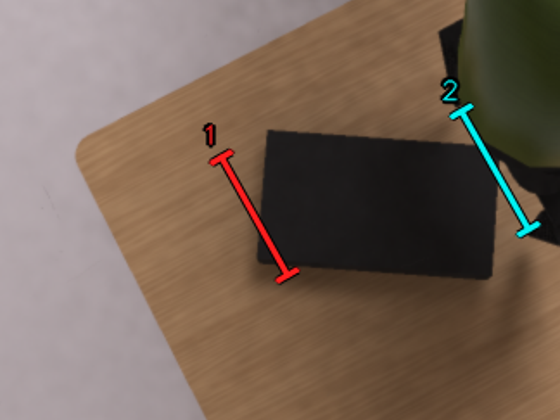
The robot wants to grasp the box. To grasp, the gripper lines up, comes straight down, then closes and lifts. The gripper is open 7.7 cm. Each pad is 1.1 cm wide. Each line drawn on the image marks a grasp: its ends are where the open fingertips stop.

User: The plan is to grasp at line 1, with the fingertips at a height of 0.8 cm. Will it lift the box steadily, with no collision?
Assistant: No.
